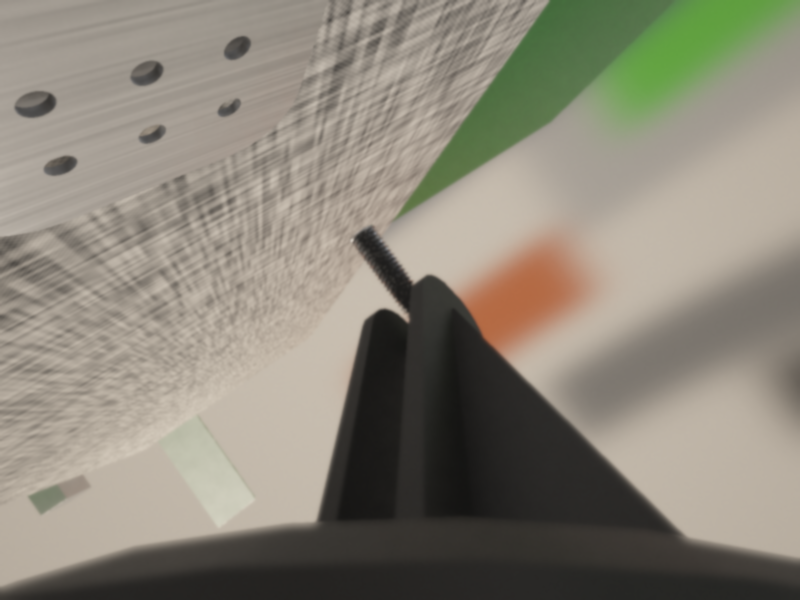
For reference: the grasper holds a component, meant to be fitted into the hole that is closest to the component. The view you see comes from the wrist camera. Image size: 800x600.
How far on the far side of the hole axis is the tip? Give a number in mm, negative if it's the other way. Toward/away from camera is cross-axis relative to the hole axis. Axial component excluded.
0
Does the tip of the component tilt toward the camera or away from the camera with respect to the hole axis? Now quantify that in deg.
3° away
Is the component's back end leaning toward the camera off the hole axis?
yes
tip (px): (361, 232)
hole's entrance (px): (237, 48)
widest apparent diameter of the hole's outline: 31 px
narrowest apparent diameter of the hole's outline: 19 px
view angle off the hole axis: 58°
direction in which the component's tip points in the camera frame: [-0.59, -0.81, 0.07]
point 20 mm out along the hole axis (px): (294, 128)
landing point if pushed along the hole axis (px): (233, 52)
